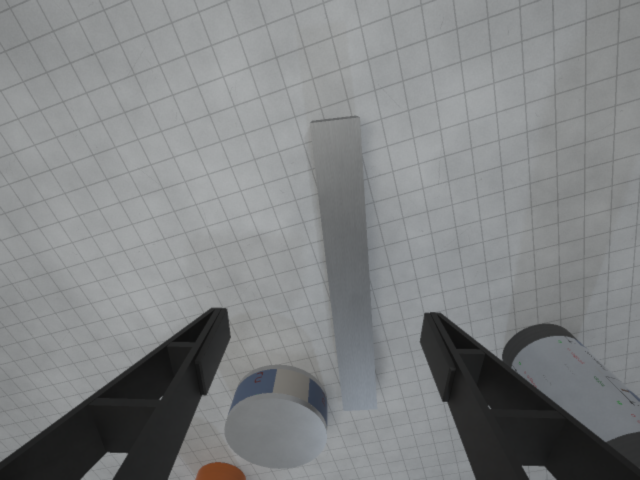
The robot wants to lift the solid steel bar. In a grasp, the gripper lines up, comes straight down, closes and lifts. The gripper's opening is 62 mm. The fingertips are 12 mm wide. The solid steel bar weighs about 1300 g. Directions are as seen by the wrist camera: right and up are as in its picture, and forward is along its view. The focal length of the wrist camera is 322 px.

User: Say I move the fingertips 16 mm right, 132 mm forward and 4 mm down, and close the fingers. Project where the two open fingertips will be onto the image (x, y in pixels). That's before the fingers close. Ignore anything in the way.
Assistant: (301, 281) and (386, 283)

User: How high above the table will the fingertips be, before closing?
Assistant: 10 mm

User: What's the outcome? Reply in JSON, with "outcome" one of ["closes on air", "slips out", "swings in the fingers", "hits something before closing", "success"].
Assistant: {"outcome": "success"}

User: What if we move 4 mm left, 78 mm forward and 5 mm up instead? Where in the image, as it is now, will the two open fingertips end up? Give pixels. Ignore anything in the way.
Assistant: (261, 279) and (370, 281)

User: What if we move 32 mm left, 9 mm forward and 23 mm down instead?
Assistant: (147, 380) and (323, 384)

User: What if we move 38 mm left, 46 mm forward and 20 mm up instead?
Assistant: (175, 255) and (307, 257)

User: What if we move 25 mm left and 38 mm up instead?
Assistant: (152, 204) and (343, 207)

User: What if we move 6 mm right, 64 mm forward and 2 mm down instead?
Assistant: (275, 294) and (394, 296)

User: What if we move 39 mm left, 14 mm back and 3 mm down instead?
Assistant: (75, 347) and (295, 352)

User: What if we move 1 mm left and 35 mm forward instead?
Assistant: (249, 302) and (393, 305)
